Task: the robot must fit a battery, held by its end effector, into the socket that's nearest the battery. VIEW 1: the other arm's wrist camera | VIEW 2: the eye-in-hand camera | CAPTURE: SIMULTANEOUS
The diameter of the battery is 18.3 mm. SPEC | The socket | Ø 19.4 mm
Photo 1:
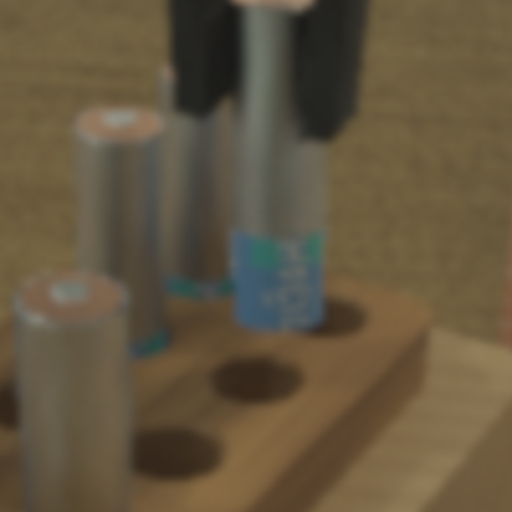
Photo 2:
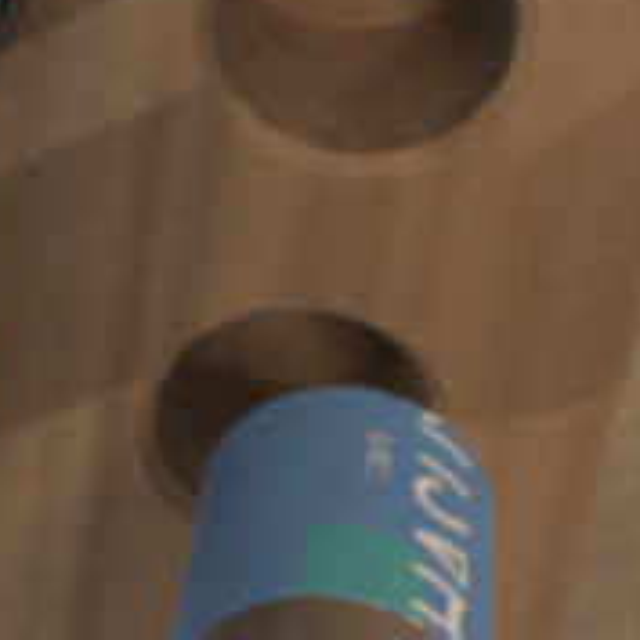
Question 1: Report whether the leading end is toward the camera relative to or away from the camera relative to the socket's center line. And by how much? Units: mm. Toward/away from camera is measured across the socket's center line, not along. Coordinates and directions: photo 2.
toward, 4.8 mm
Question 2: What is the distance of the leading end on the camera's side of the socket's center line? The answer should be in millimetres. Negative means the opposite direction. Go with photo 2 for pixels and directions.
+4.8
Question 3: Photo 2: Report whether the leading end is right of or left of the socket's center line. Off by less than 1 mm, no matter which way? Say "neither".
right
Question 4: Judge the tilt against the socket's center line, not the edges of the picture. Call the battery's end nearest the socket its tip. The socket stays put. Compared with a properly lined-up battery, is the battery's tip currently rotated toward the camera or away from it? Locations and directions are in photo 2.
The tip is rotated 7° away from the camera.
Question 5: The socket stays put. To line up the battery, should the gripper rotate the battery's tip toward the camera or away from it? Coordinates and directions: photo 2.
Rotate the tip 7° toward the camera.
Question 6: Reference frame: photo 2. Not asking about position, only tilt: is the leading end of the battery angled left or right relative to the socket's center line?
right
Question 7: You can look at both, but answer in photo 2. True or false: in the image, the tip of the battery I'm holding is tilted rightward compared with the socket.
True
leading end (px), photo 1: (279,317)
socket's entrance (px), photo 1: (254,377)
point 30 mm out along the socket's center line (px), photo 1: (259,248)
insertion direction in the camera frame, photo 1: [-0.09, 0.83, 0.56]
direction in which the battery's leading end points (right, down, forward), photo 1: [-0.03, 0.90, 0.43]
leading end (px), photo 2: (346,510)
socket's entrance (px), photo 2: (293,433)
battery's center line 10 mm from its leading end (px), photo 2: (336,616)
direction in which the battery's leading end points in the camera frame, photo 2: [0.09, -0.30, 0.95]
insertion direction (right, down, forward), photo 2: [0.00, -0.42, 0.91]
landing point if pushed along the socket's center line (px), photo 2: (340,376)
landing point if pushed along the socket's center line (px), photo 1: (277,369)
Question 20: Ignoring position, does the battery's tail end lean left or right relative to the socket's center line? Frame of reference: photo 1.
left
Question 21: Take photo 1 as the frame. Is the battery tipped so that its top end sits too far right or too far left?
left
